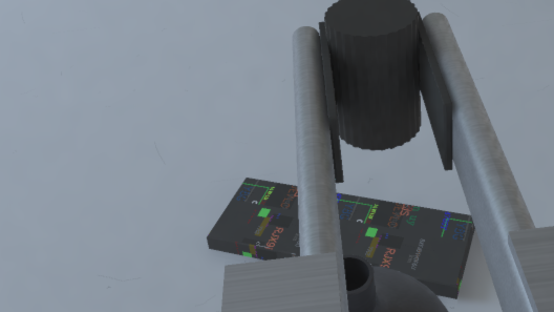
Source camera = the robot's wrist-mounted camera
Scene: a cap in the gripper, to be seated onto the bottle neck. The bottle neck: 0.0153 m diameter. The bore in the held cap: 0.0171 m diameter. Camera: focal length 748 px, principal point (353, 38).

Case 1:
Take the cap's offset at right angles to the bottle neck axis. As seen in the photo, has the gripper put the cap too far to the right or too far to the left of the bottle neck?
It has put it too far to the right.
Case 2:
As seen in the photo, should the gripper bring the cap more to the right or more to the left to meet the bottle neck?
It should bring it more to the left.
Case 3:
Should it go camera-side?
No.
